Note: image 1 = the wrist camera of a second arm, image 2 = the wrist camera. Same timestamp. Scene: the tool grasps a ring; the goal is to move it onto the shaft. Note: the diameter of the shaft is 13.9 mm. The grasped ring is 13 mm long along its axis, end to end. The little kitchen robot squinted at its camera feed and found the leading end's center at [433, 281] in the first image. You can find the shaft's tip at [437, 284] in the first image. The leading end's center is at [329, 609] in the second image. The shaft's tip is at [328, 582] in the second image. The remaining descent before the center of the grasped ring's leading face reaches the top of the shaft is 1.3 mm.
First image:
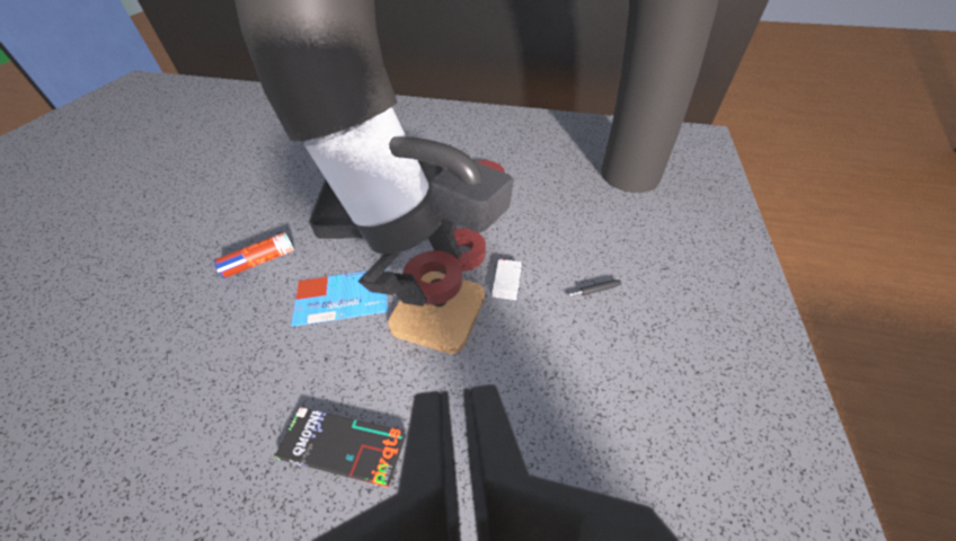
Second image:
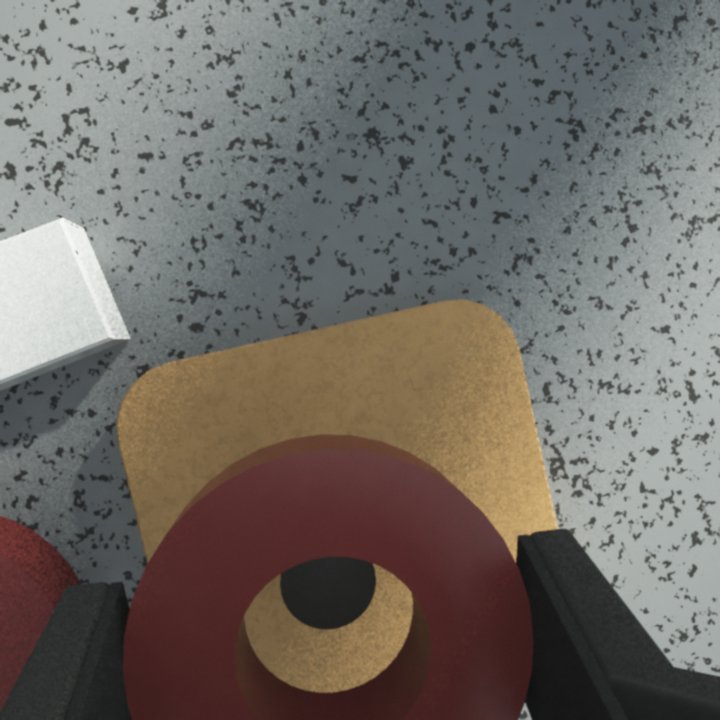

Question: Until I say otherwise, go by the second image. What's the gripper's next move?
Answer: It's lined up and straight, so slide it straight on.
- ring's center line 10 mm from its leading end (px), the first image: [432, 274]
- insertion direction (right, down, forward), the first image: [0.01, 0.67, 0.75]
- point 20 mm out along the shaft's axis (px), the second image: [335, 646]
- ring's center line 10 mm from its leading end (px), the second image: [332, 642]
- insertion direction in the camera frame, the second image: [-0.09, -0.03, 1.00]
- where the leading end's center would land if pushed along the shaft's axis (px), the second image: [329, 605]
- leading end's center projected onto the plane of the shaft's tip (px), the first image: [434, 282]

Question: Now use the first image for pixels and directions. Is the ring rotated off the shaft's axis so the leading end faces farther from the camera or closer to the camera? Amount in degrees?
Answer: closer, 0.1 degrees
